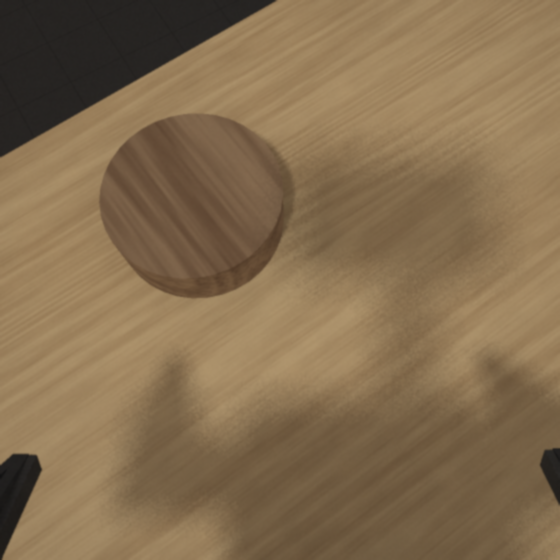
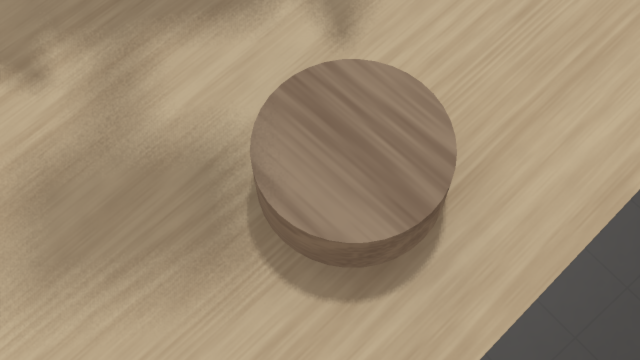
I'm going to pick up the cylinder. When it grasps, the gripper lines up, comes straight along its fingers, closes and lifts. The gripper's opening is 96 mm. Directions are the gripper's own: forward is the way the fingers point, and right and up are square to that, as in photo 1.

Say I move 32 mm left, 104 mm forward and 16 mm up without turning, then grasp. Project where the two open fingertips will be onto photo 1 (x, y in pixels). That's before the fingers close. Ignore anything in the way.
[47, 184] and [332, 180]

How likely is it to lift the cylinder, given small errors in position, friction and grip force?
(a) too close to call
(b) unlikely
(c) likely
a
